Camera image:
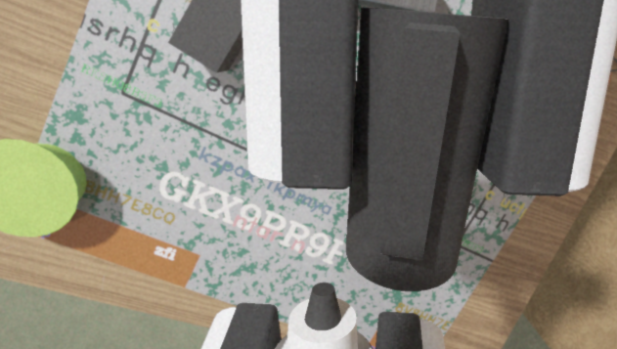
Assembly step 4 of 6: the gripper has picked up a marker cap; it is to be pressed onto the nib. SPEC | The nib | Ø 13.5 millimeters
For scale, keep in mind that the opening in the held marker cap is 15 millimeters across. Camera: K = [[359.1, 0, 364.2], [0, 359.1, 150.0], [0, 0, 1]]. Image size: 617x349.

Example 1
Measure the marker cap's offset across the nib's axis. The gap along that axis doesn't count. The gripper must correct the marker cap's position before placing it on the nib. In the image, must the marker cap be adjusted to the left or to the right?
To the left
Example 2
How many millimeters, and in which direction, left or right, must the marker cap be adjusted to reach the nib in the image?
12.8 mm, left
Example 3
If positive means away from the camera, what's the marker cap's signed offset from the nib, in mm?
-3.9 mm
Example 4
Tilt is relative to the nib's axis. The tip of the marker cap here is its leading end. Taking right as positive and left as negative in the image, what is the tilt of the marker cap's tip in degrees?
-2°
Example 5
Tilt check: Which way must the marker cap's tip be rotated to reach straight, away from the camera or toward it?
The tip must be rotated 8° toward the camera.
